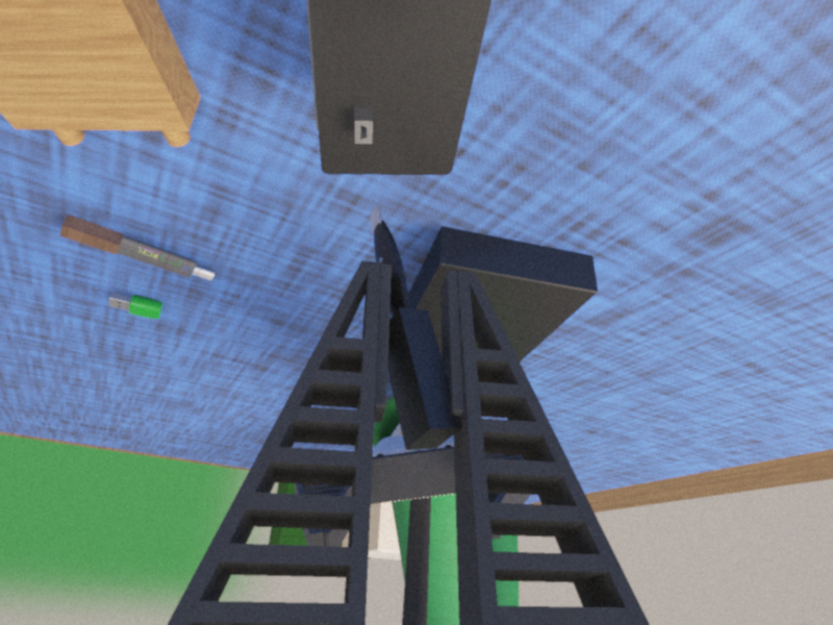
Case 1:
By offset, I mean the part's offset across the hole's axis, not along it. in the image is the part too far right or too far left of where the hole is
too far right
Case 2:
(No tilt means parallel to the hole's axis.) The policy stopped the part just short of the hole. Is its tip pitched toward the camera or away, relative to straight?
Its tip is pitched away from the camera.
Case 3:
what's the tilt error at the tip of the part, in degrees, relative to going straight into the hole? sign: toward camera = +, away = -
-4.7°
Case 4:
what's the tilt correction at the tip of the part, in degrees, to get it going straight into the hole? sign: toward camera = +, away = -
+4.7°
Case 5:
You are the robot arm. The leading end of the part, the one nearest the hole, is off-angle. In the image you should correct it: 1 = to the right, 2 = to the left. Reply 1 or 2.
1
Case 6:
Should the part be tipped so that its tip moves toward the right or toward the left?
Its tip should move toward the right.
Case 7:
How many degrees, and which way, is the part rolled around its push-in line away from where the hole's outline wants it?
22.7° clockwise.
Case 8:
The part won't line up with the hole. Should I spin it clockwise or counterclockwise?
Spin it 22.7° counterclockwise.
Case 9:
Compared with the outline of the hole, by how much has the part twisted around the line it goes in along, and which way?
Clockwise, 22.7°.
